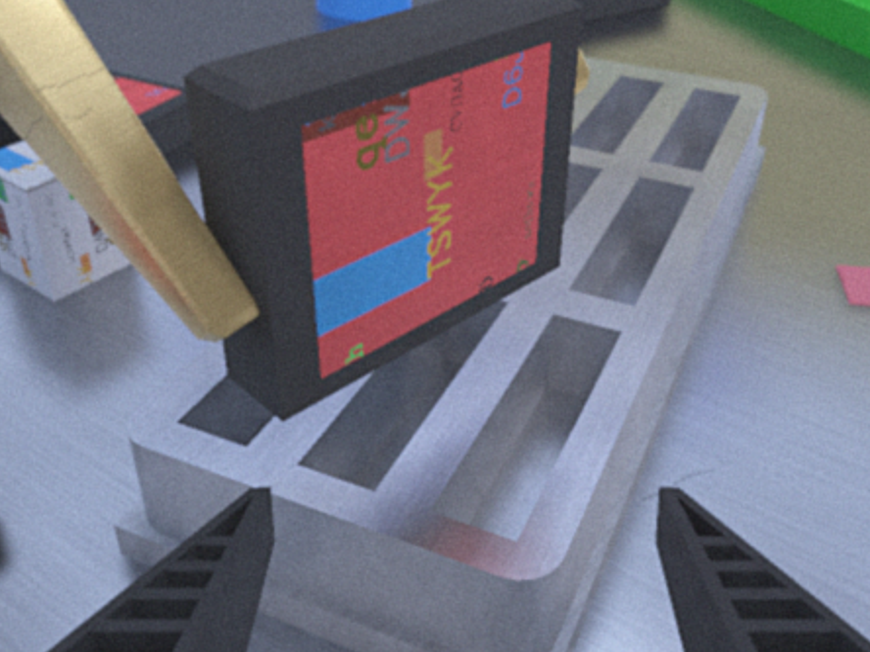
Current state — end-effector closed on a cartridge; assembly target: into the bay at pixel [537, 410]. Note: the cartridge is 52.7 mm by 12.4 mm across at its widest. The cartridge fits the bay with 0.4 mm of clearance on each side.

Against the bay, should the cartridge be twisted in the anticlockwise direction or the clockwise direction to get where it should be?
anticlockwise

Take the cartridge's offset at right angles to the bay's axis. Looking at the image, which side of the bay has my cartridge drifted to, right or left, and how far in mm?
Left, 20.2 mm

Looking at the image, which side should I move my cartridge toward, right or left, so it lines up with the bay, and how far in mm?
Right, 20.2 mm

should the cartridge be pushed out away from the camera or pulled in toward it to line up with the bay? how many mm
pushed out away from the camera, 5.9 mm

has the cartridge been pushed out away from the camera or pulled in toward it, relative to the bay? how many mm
pulled in toward the camera, 5.9 mm

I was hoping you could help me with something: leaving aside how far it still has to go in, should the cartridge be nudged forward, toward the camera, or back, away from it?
back
